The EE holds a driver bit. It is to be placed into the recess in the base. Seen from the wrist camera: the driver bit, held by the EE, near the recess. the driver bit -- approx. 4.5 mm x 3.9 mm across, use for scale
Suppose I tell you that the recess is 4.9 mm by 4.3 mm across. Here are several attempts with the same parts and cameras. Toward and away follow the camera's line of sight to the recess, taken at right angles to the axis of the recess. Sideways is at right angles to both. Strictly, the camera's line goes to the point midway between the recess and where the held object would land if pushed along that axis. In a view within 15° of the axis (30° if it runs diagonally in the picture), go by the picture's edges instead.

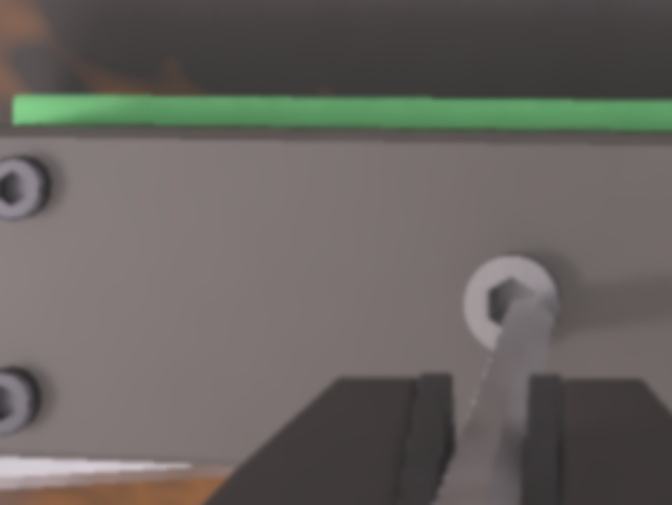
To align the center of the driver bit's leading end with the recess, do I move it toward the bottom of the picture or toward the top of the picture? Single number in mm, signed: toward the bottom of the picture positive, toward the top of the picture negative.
-1.1
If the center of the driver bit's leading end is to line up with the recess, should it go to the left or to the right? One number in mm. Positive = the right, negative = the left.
-1.8
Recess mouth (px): (511, 304)
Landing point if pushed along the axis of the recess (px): (531, 317)
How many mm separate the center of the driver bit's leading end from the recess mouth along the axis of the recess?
Hard to tell when looking along the axis: roughly 0 to 11 mm. A look from the side would help.

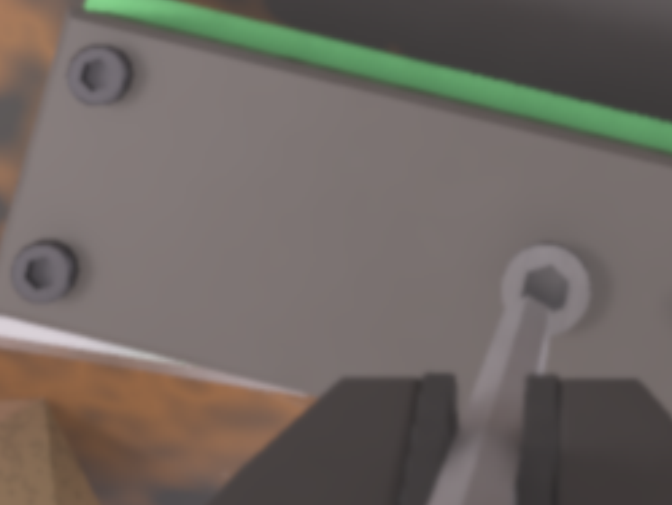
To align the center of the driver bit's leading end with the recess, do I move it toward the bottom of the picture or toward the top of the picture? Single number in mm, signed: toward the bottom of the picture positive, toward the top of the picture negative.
-0.8
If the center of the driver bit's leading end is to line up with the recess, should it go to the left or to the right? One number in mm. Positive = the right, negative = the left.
1.1
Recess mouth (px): (545, 290)
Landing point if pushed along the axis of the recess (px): (534, 298)
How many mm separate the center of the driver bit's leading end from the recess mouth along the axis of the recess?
Hard to tell when looking along the axis: roughly 7 to 21 mm. A look from the side would help.

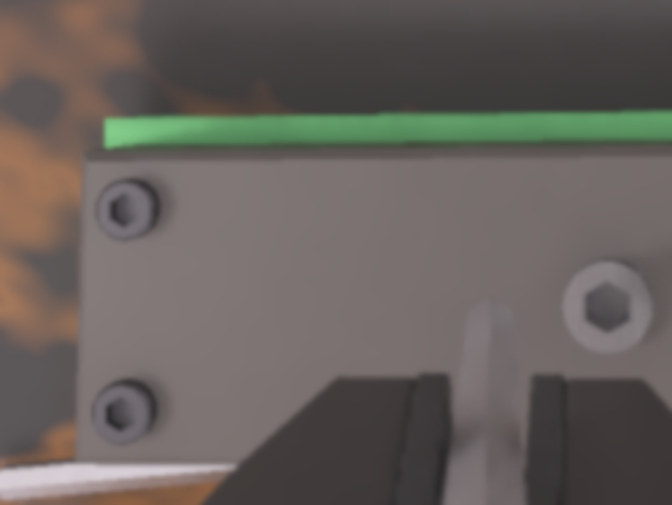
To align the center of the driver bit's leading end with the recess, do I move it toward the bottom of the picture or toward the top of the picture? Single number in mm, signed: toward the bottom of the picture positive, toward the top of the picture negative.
0.6
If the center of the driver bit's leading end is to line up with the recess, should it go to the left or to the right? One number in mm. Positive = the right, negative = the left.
9.4
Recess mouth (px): (607, 307)
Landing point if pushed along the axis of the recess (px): (508, 300)
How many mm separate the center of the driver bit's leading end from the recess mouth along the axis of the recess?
Hard to tell when looking along the axis: roughly 7 to 21 mm. A look from the side would help.

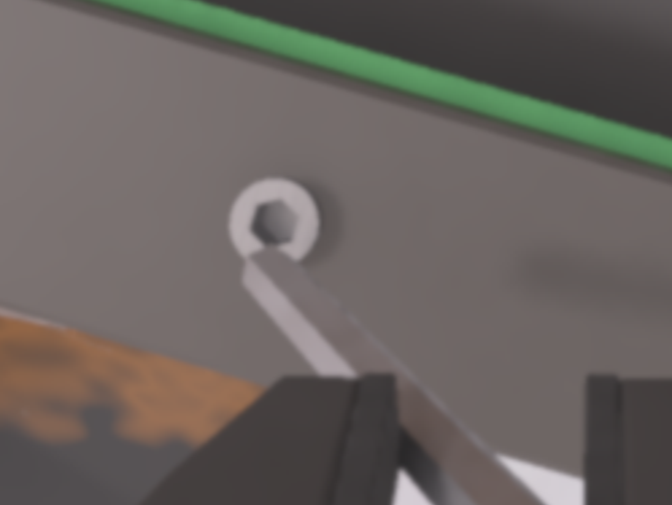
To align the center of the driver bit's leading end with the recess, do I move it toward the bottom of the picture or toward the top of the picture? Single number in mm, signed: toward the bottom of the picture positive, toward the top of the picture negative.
-1.8
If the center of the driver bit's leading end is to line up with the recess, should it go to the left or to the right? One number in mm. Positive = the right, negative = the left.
-3.1
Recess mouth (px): (274, 223)
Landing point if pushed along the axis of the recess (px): (306, 242)
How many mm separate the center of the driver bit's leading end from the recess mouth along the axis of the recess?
Hard to tell when looking along the axis: roughly 12 to 26 mm. A look from the side would help.

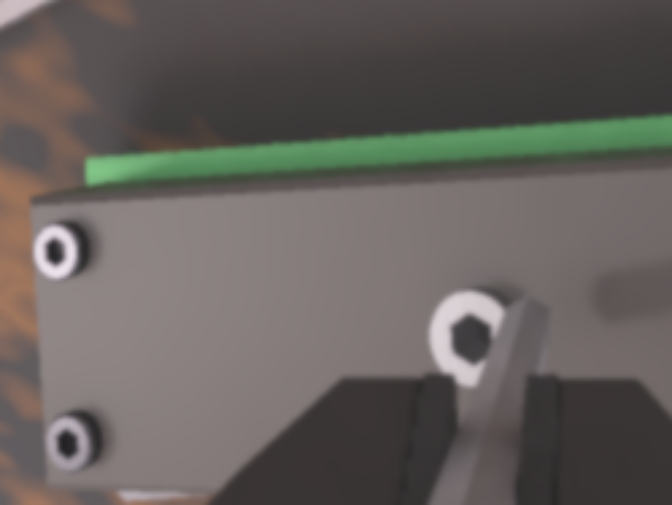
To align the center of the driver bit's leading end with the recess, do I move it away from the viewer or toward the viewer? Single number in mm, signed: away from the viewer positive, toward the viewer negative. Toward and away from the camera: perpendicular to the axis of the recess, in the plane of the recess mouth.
7.2
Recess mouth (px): (471, 339)
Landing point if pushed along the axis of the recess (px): (540, 314)
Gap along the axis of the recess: 2.7 mm

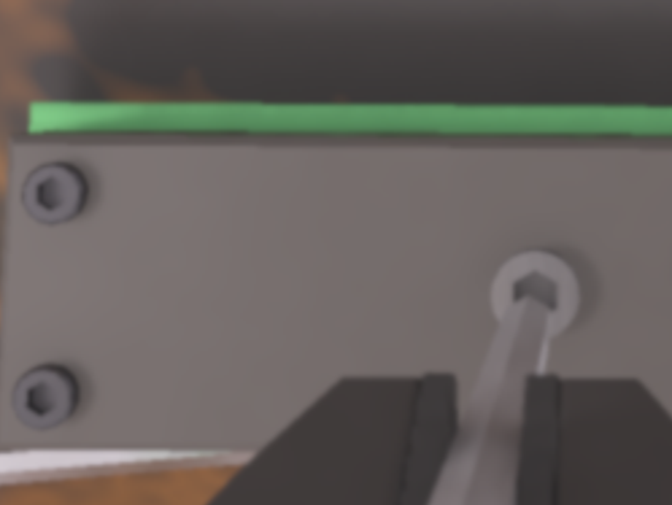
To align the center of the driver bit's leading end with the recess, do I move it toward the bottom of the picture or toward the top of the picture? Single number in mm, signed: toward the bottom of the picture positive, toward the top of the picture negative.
0.0
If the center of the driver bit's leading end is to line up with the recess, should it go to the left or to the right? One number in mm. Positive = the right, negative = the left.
0.0
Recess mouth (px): (535, 295)
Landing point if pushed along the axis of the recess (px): (535, 295)
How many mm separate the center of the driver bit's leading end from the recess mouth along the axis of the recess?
Hard to tell when looking along the axis: roughly 8 to 23 mm. A look from the side would help.

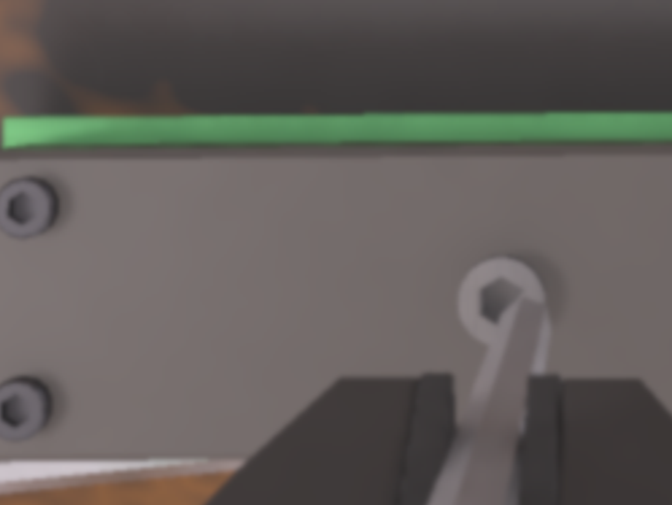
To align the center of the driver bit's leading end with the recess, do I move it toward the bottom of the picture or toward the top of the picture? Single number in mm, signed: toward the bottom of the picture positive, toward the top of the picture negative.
0.9
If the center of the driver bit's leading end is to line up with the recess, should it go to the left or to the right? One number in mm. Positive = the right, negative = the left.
-3.2
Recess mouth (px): (501, 302)
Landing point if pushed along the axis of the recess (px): (534, 292)
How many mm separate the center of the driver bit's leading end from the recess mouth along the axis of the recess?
Hard to tell when looking along the axis: roughly 10 to 25 mm. A look from the side would help.
